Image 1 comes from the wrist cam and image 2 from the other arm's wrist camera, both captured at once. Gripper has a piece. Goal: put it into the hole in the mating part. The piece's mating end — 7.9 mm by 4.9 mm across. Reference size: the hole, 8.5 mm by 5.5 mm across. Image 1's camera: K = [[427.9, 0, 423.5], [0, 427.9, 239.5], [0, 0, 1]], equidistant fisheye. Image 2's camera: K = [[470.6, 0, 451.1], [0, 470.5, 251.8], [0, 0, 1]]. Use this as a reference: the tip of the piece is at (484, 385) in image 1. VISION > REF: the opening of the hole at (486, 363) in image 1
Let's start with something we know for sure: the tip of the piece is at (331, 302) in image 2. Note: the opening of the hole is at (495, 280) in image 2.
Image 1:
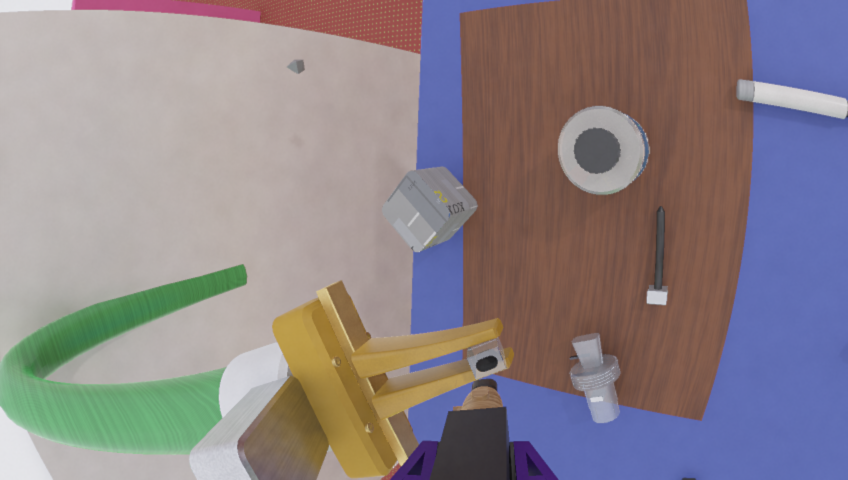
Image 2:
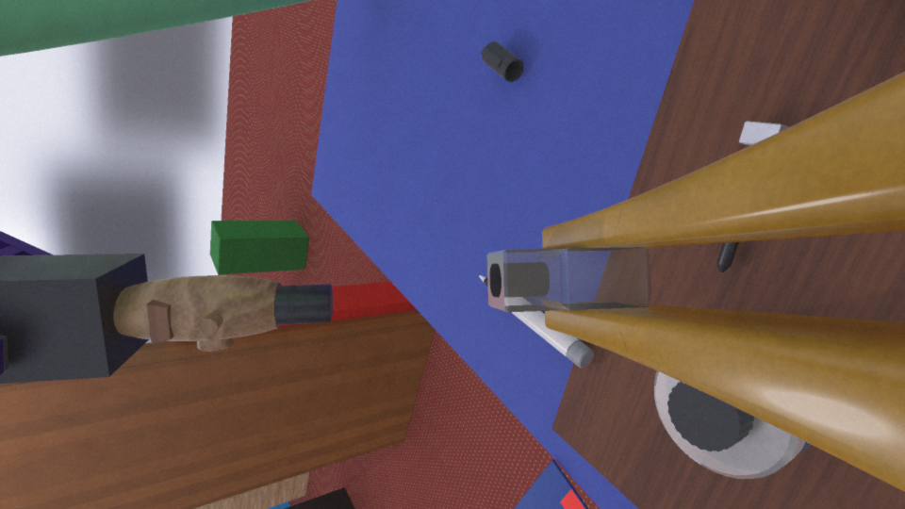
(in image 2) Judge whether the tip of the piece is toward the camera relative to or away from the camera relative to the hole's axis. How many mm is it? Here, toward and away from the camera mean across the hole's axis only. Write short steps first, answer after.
Image 2: leading end at (331, 302), hole at (495, 280)
Image 1: leading end at (484, 385), hole at (486, 363)
Let g be the gap along the axis, d the offset away from image 2's camera, and s the offset downward in image 2
s ≈ 2.8 mm
In image 2 it looks 25.2 mm out along the axis: 0.97 g + 0.23 d = 25.2
In image 1 it looks -1.0 mm across the axis (right is positive): 0.94 d - 0.35 s = -1.0
Solving: g = 26.0 mm, d = 0.0 mm
So: 0.0 mm
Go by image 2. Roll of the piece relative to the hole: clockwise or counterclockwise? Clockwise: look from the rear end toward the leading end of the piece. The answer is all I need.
clockwise
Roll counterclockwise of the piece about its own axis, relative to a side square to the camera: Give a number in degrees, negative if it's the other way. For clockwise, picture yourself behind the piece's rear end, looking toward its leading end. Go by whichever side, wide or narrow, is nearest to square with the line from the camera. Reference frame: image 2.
-19
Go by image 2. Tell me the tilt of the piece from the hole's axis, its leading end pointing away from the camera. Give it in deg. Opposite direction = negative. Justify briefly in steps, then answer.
If it were straight, the piece would be seen about 97° from end-on
It's seen about 93° from end-on
Its rear end leans 97 - 93 = 4° toward the camera, so its leading end points away from the camera
So: 4
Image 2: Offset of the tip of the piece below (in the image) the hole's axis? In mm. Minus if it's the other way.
2.8
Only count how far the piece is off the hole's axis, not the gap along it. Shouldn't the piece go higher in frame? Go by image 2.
Yes
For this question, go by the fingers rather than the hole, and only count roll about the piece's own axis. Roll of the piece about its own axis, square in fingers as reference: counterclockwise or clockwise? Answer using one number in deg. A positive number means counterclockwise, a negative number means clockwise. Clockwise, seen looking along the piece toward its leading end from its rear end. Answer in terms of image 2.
7
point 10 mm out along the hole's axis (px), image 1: (487, 374)
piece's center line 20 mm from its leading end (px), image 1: (481, 416)
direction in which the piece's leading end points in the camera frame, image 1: [0.17, -0.10, 0.98]
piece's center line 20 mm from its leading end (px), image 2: (190, 308)
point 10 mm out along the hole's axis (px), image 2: (433, 281)
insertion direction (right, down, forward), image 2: [0.99, -0.02, 0.14]
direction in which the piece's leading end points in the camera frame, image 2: [0.98, -0.02, 0.19]
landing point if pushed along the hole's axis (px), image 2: (495, 297)
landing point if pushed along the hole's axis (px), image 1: (483, 357)
